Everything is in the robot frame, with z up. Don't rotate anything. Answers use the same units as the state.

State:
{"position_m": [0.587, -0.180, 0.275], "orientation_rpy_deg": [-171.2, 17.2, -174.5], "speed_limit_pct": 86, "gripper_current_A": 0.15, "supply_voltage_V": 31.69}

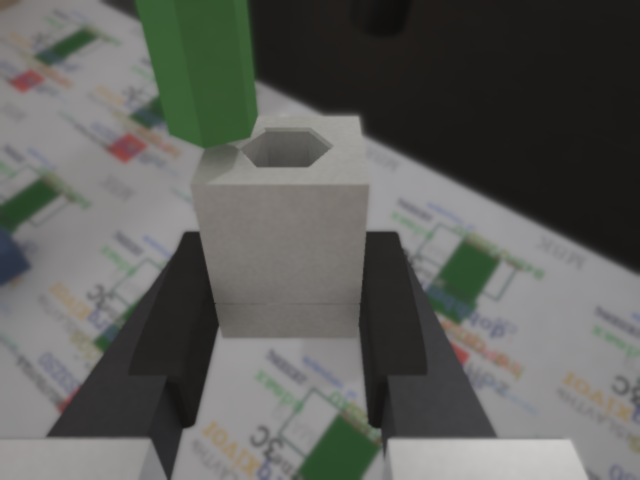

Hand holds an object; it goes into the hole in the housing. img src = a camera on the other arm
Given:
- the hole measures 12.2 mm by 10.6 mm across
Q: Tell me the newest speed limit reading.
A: 86%

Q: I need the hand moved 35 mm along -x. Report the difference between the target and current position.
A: [-0.035, 0.000, 0.000]
